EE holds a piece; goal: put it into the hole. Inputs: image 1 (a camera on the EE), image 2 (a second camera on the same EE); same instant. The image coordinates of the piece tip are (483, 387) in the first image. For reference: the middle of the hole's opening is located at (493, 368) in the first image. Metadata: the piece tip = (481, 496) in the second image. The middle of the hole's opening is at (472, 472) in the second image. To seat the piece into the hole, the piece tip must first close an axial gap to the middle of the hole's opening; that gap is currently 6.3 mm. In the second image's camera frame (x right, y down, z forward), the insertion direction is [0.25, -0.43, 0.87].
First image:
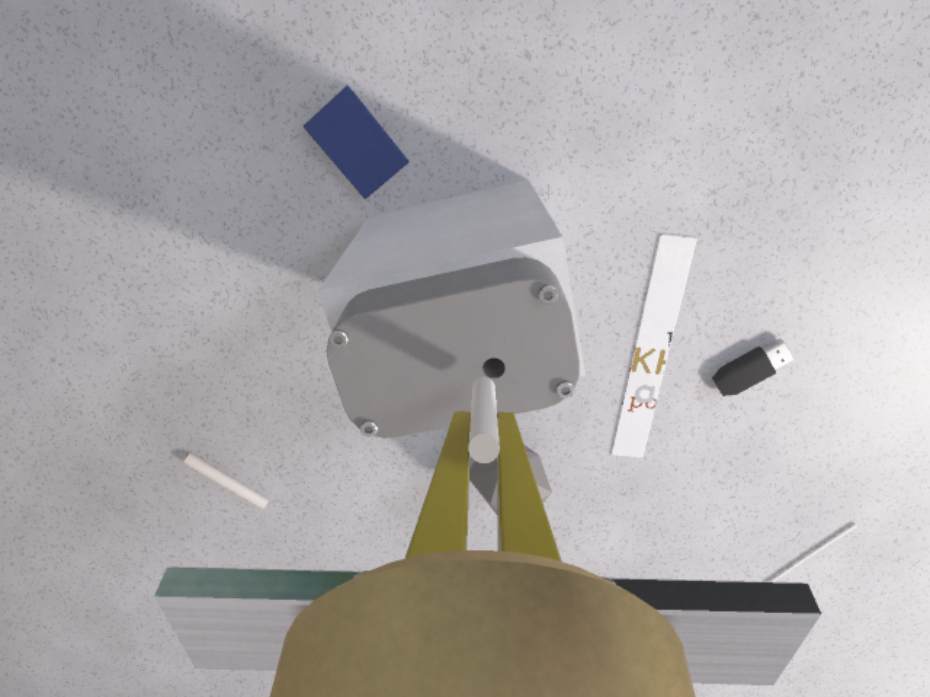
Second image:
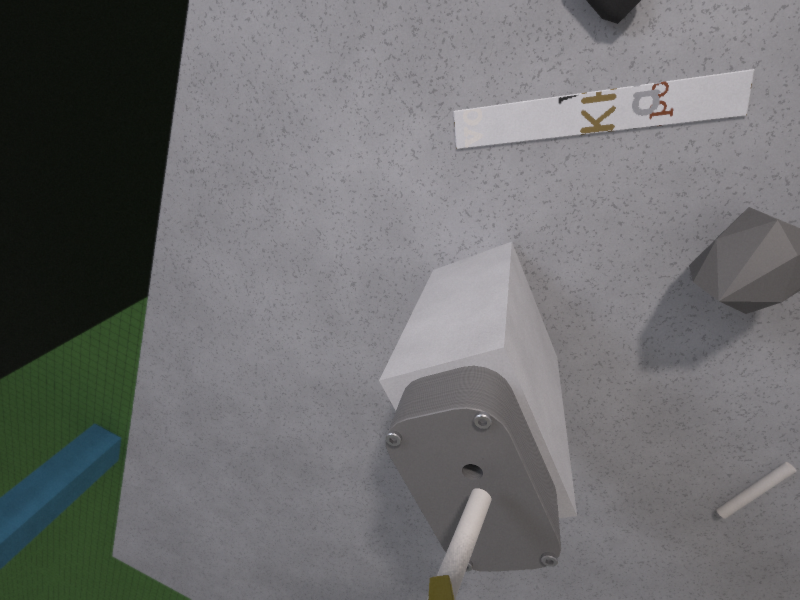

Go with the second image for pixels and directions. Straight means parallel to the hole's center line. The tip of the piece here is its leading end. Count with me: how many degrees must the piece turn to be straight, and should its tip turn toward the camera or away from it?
5 degrees, away from the camera.
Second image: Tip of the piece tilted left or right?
Right
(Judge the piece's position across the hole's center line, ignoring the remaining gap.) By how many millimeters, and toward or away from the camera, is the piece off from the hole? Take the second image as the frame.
2.2 mm away from the camera.
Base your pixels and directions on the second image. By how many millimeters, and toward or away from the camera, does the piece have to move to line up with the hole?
2.2 mm toward the camera.
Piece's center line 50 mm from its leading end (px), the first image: (484, 447)
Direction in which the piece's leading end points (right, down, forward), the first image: [0.03, -0.18, 0.98]
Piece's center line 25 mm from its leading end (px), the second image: (450, 574)
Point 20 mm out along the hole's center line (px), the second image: (464, 528)
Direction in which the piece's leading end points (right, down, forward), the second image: [0.45, -0.46, 0.76]
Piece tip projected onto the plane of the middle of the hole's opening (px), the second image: (483, 479)
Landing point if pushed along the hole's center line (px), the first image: (483, 377)
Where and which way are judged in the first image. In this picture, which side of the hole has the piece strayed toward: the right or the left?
It has strayed toward the left.
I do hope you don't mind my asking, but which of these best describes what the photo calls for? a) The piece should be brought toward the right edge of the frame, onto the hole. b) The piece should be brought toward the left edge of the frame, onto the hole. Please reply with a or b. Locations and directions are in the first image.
a
